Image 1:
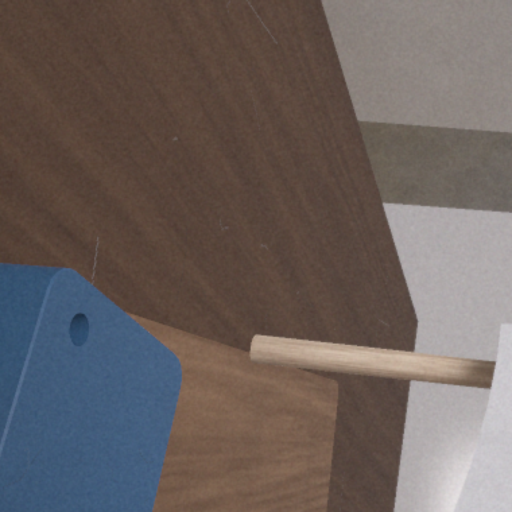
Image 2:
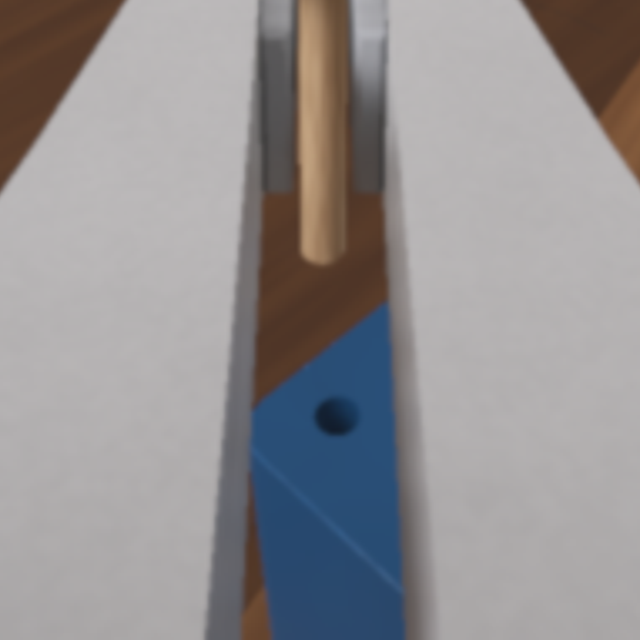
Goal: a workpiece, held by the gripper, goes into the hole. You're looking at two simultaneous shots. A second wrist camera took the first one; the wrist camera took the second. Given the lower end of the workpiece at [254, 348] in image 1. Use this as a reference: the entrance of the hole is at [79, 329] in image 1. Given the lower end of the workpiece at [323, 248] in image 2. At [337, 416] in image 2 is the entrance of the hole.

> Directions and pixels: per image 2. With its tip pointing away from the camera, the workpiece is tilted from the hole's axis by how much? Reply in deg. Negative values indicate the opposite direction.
-1

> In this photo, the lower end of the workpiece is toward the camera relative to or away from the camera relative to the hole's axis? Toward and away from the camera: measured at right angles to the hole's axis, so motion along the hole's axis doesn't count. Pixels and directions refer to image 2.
Toward

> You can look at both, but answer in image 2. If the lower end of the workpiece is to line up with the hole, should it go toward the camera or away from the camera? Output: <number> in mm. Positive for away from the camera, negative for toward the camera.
2
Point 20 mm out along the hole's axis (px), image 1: [205, 339]
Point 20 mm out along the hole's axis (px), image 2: [327, 291]
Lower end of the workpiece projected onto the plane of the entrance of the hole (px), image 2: [337, 431]
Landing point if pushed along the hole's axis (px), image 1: [72, 335]
